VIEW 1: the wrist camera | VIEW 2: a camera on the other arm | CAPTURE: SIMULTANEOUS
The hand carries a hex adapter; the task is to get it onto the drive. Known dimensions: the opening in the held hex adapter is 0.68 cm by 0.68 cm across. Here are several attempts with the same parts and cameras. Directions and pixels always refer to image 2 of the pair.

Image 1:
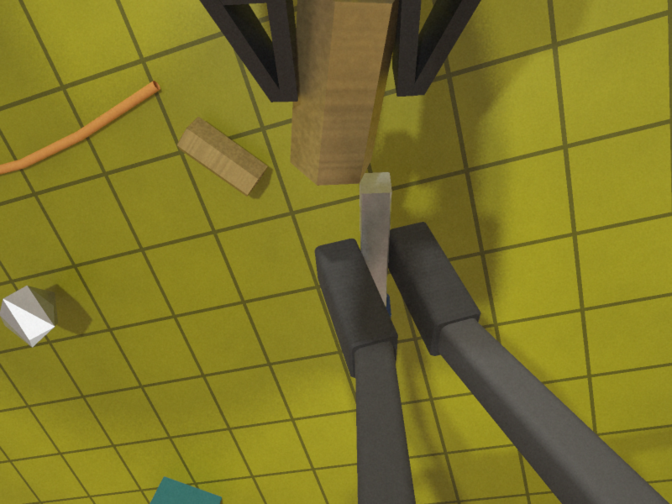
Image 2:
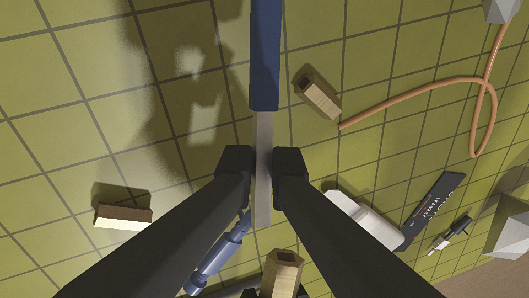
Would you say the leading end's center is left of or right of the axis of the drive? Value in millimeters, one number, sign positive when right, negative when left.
10
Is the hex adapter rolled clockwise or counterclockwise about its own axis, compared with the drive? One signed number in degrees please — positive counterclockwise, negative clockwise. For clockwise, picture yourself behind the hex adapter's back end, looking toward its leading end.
11
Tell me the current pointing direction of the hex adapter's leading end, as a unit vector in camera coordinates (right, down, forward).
[0.18, -0.97, -0.18]

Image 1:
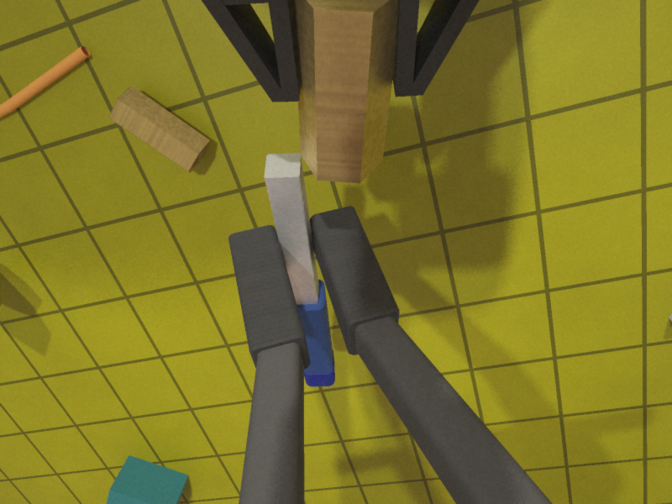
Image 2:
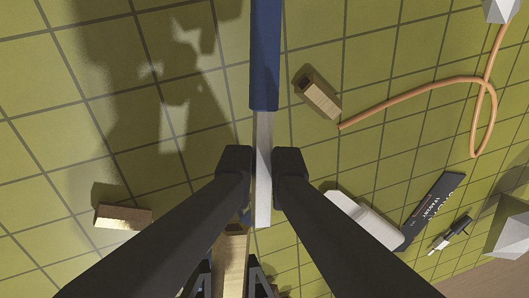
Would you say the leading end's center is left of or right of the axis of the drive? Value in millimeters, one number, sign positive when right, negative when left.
-11
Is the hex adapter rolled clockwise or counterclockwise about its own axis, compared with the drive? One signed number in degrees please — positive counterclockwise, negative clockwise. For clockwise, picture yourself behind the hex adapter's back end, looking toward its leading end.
-5
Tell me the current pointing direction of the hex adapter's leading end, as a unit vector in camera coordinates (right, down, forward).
[0.09, -0.98, -0.19]

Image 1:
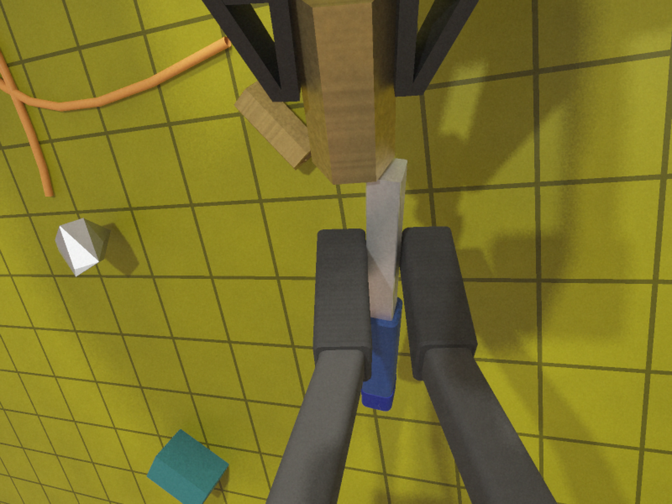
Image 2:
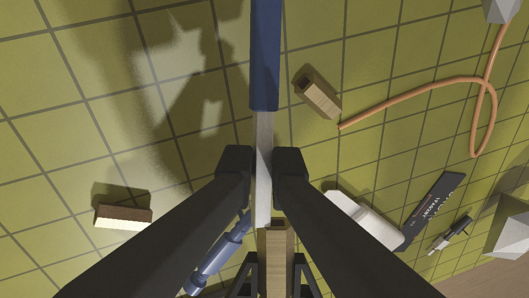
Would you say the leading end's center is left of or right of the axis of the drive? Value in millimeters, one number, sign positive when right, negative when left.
6
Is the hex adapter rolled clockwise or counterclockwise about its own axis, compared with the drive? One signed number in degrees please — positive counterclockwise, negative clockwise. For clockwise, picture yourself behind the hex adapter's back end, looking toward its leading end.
16
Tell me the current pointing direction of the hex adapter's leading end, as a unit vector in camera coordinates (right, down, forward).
[-0.01, -0.98, -0.20]

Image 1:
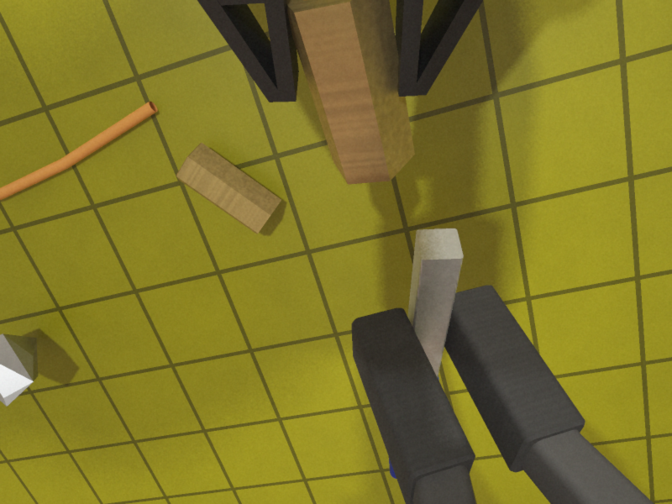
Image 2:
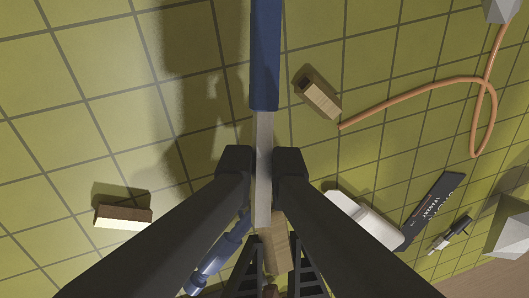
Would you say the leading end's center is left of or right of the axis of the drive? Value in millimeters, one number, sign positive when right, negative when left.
3
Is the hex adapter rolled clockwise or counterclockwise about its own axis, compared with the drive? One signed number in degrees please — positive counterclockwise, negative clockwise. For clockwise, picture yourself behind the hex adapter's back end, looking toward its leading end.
-10
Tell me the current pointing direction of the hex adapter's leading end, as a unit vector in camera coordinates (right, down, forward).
[-0.17, -0.95, -0.24]

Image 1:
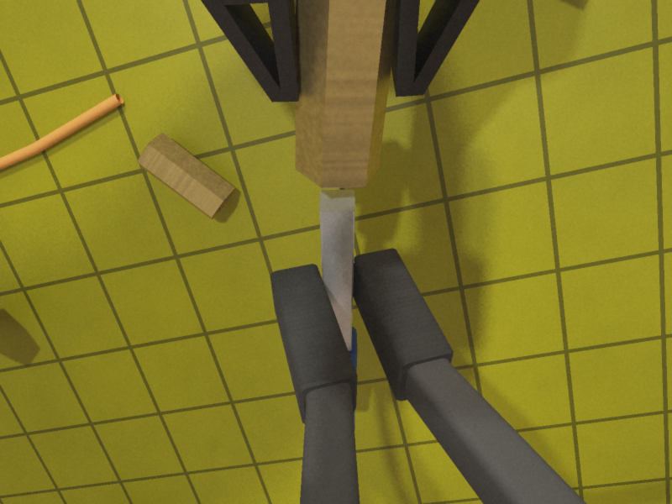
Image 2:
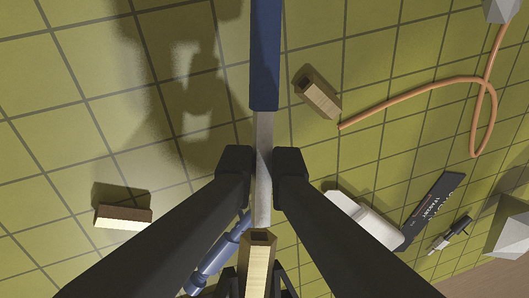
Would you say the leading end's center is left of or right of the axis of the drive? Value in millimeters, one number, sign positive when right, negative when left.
0
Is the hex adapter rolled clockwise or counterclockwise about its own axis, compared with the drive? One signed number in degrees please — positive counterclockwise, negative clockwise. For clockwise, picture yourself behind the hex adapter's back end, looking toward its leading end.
9
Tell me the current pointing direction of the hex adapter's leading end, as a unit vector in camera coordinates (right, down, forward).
[0.11, -0.95, -0.29]
